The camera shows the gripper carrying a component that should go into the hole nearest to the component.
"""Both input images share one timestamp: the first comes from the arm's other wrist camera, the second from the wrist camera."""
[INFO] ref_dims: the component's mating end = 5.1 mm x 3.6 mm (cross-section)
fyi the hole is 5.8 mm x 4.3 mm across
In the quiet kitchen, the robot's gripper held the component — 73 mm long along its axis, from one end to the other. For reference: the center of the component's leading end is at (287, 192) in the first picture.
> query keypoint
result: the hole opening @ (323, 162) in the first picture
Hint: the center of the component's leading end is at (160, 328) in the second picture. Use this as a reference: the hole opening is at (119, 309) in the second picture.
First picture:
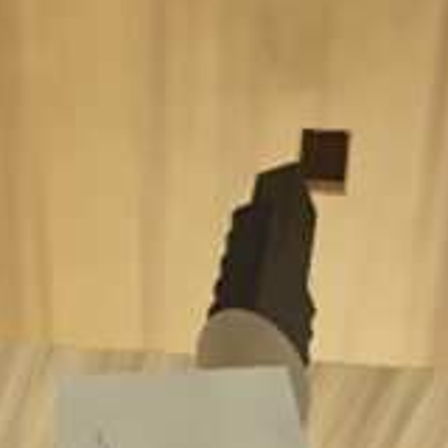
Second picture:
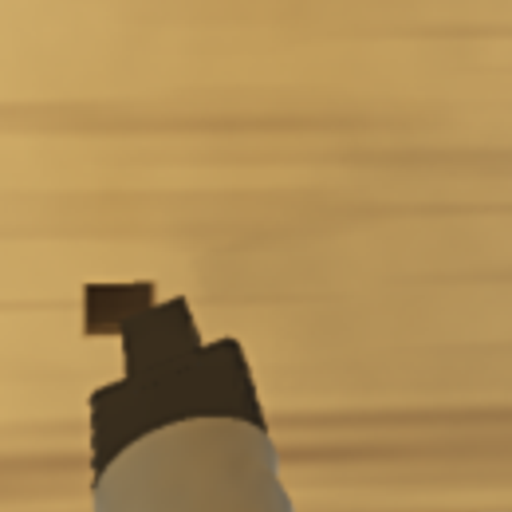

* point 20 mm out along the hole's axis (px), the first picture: (317, 253)
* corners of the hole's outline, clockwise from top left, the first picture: (302, 130), (349, 132), (343, 193), (297, 190)
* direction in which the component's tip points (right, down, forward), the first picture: [0.16, -0.66, 0.73]
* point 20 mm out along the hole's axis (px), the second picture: (149, 408)
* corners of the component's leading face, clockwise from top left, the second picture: (120, 318), (183, 293), (201, 337), (138, 362)
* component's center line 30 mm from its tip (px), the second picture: (187, 499)
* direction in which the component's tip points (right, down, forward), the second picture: [-0.02, -0.06, 1.00]
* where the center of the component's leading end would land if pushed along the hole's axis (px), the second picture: (141, 275)
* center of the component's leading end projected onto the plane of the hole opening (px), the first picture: (293, 142)
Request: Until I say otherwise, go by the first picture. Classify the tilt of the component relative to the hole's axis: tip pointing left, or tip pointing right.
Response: right
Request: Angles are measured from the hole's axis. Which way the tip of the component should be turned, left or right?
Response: It should be turned to the left.
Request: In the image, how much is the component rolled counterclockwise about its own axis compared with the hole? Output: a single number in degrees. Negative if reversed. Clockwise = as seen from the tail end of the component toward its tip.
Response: 23
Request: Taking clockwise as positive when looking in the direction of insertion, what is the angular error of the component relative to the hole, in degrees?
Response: -23°
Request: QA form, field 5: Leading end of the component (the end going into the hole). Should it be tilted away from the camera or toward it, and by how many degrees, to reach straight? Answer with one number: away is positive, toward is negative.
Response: 4°
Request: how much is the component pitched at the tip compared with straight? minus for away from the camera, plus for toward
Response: +4°
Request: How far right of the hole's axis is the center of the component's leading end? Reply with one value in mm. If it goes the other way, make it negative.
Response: -2.9
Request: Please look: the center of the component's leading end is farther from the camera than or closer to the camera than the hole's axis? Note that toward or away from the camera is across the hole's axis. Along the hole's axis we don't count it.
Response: closer
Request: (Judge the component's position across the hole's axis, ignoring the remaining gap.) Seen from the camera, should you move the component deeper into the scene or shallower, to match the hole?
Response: Deeper
